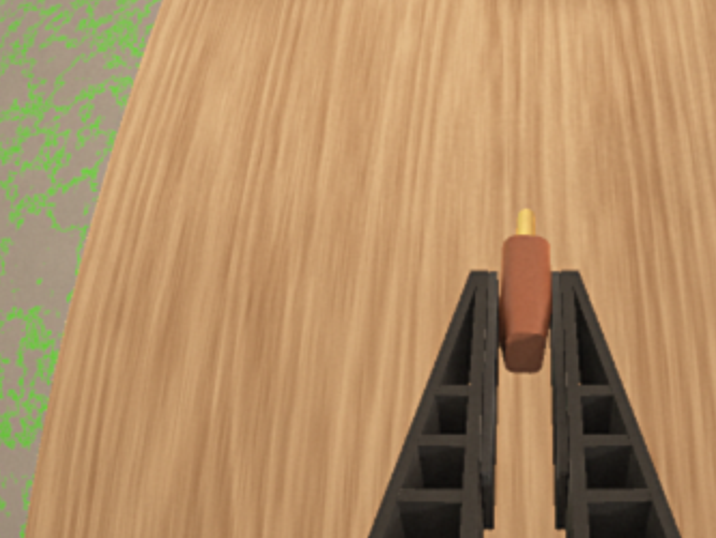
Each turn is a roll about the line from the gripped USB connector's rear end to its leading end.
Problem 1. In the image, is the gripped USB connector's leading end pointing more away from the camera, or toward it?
Away
